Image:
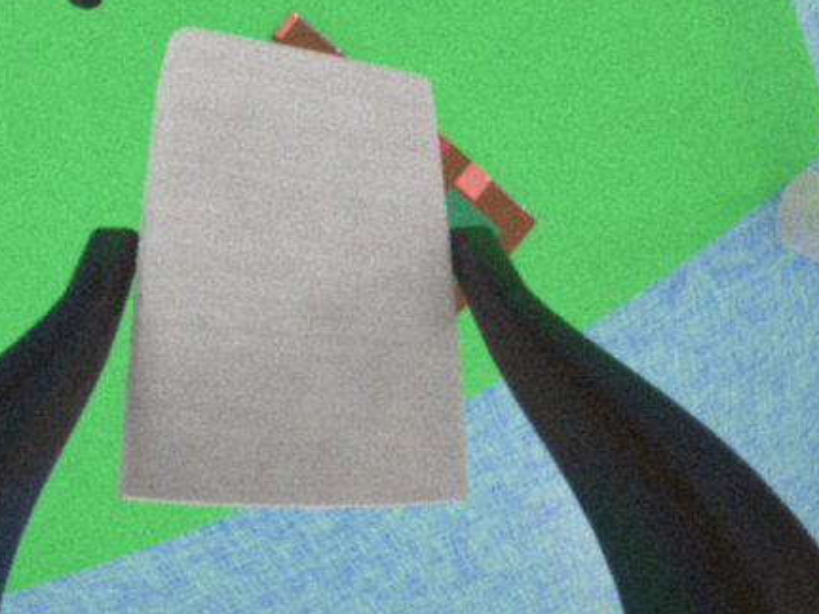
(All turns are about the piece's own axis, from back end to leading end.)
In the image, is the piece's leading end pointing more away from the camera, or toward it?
Away

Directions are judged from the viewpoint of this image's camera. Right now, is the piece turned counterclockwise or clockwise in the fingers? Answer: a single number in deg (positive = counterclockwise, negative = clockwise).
-16
